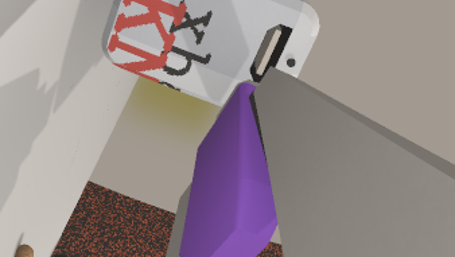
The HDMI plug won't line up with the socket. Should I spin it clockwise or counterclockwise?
Spin it 7° counterclockwise.
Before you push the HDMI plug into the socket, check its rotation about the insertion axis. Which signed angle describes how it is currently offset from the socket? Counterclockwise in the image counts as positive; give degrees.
-7°
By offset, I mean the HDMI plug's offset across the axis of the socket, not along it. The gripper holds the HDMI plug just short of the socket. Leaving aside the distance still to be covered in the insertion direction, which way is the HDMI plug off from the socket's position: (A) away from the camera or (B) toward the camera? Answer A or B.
A
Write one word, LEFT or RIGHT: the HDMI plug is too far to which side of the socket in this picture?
LEFT
